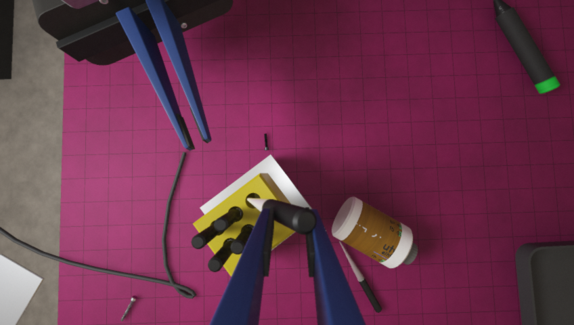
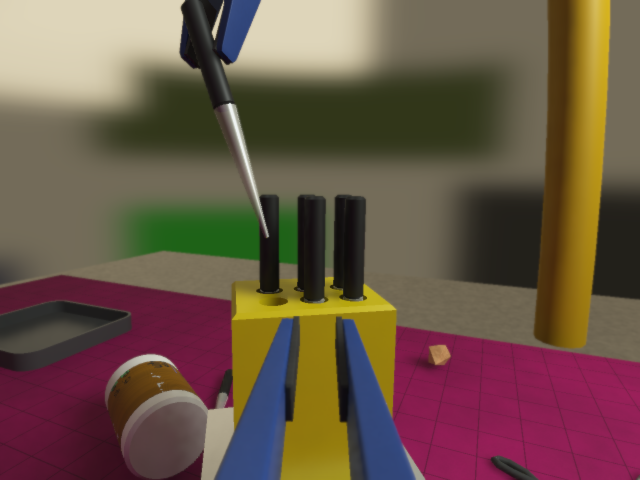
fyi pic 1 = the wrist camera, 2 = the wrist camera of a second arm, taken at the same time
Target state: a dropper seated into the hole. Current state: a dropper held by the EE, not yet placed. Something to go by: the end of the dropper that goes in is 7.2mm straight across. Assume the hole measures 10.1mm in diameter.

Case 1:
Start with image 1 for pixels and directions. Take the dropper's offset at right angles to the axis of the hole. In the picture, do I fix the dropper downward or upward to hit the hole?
Fix it downward in the picture.

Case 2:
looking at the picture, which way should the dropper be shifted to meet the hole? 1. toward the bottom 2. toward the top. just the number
1

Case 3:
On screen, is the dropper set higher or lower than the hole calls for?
higher

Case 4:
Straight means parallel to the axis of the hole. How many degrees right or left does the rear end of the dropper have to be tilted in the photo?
20° left.
